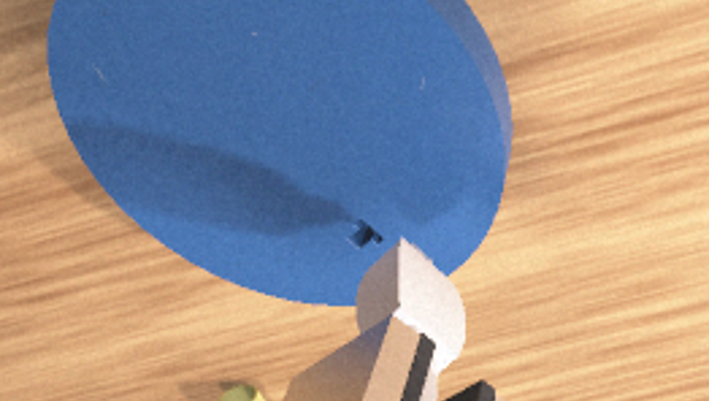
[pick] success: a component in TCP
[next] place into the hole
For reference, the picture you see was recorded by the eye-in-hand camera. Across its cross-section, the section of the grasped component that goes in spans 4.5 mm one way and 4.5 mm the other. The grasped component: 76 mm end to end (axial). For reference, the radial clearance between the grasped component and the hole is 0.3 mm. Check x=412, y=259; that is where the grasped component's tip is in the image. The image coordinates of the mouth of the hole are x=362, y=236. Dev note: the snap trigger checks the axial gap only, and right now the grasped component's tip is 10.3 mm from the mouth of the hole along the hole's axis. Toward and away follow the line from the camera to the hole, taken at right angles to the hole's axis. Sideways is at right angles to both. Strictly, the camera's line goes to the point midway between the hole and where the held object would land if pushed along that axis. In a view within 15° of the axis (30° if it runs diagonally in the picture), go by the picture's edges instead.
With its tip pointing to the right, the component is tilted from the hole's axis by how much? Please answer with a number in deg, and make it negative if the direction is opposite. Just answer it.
-5
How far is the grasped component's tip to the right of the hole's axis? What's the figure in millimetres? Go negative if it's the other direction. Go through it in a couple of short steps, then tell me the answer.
Tip at x=412, y=259, hole at x=362, y=236
Gap along the axis ≈ 10.3 mm
Pushed straight in, it lands at x=422, y=224
Its miss has a component of 53.1 px to the right
Scale that way ≈ 6.22 px/mm
Offset = 53.1 / 6.22 = 8.5 mm
Answer: 8.5
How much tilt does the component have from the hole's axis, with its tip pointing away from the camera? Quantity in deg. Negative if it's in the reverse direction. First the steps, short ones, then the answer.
Tip at x=412, y=259
20 mm back along its center line: x=411, y=310
If it were straight, that would be at x=388, y=338
The difference has a component of 29.5 px nearer to the camera
At about 4.99 px/mm, that's 29.5 / 4.99 = 5.9 mm
Its rear end leans asin(5.9 / 20) = 17° that way, so its tip points further from the camera
Answer: 17
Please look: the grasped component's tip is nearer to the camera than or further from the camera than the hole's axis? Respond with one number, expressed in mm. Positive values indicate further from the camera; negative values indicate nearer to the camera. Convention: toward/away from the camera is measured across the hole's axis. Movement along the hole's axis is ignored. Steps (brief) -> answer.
Tip at x=412, y=259, hole at x=362, y=236
Gap along the axis ≈ 10.3 mm
Pushed straight in, it lands at x=422, y=224
Its miss has a component of 32.7 px nearer to the camera
Scale that way ≈ 4.63 px/mm
Offset = 32.7 / 4.63 = 7.1 mm
Answer: -7.1
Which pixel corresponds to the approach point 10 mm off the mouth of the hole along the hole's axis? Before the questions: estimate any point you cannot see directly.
x=350, y=271
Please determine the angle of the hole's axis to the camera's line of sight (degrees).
38°
